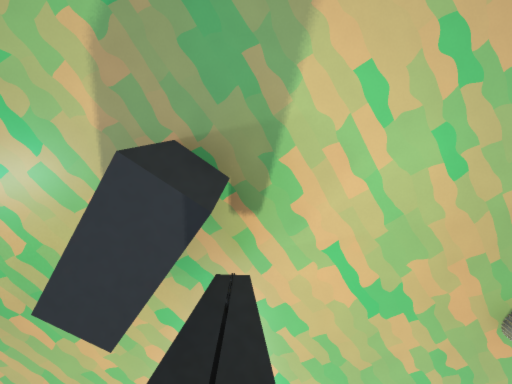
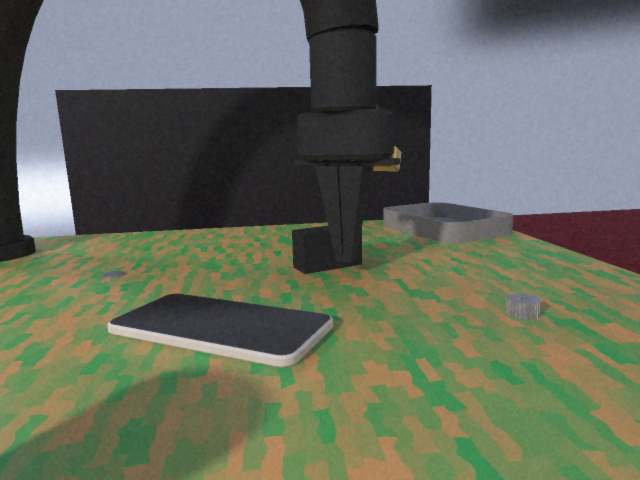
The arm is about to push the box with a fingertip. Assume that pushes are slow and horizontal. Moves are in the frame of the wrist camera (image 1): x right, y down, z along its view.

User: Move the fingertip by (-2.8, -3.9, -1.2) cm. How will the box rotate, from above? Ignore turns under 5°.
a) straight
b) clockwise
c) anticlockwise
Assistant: c

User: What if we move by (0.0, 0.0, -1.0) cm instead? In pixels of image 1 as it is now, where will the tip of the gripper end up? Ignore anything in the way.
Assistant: (230, 293)

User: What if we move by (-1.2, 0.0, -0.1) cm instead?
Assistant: (207, 285)
